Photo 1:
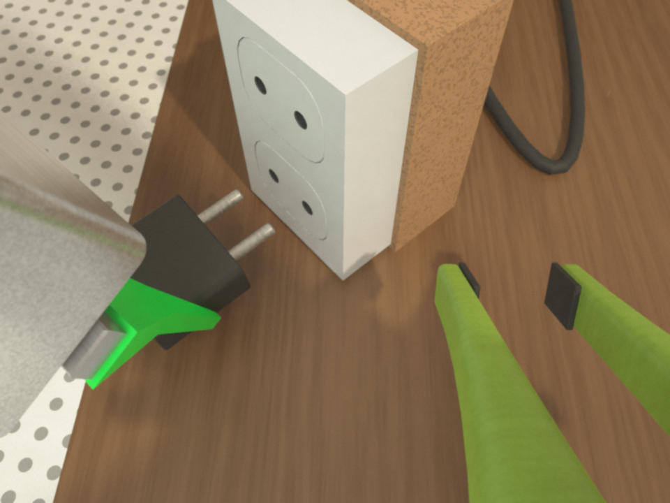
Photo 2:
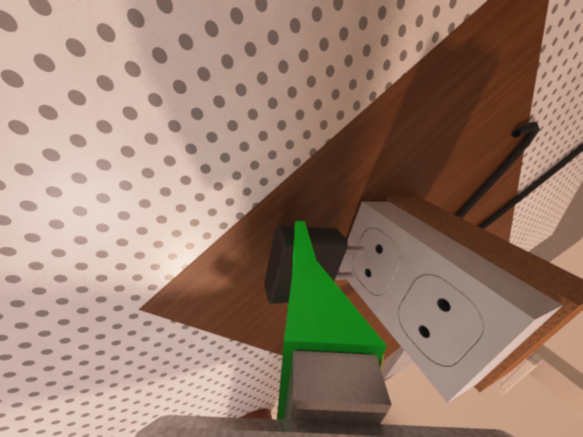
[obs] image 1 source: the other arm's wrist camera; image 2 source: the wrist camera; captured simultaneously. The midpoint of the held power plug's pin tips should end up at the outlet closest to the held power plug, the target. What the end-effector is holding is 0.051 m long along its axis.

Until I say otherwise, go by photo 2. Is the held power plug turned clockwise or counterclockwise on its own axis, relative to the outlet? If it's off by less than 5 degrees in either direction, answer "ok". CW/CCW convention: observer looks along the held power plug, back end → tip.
ok
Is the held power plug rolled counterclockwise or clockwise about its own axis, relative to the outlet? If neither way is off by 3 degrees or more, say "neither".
neither
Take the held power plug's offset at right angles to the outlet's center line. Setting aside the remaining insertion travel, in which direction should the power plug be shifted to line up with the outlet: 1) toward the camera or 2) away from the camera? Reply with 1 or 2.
2
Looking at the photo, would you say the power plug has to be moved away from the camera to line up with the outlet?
Yes
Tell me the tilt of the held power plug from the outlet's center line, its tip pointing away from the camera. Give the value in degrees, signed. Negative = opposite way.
-2.6
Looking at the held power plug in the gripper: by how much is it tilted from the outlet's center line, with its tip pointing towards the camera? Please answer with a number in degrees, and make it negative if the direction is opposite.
2.6
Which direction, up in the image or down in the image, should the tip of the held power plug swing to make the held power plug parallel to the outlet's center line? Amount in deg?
5.1 degrees up
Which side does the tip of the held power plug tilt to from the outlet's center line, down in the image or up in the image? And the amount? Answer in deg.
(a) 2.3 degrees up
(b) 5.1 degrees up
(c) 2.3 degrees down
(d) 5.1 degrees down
d
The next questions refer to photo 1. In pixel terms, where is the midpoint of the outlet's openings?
(290, 191)
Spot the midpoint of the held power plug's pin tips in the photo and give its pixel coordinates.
(255, 210)
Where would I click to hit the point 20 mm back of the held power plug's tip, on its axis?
(208, 244)
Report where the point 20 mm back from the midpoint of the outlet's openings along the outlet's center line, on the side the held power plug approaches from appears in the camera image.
(244, 222)
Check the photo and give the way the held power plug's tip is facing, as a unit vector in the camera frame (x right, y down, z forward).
[0.77, -0.59, 0.25]
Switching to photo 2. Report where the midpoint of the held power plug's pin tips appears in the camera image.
(356, 263)
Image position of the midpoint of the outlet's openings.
(373, 261)
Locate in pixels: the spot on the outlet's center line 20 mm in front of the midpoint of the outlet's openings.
(347, 265)
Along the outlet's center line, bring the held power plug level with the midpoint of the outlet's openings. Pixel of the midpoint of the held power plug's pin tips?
(374, 260)
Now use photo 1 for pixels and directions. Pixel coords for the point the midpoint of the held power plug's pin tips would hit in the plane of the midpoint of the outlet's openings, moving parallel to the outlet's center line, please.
(288, 188)
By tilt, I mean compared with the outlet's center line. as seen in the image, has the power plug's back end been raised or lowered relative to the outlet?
it's been lowered.
